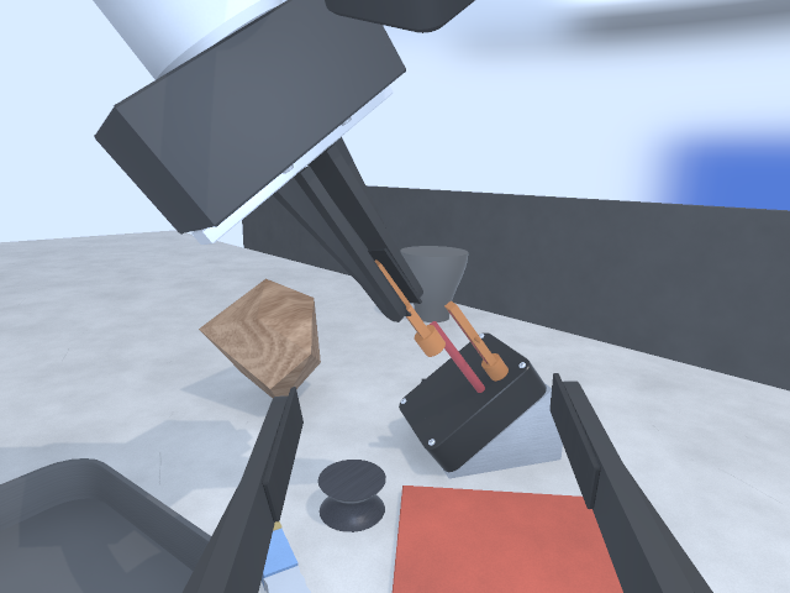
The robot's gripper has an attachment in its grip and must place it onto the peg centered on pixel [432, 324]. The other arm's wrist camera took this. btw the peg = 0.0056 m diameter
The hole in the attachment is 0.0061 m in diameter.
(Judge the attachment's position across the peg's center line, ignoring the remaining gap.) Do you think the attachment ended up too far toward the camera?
Yes

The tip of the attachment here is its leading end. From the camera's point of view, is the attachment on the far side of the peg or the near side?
The near side

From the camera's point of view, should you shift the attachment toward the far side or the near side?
The far side
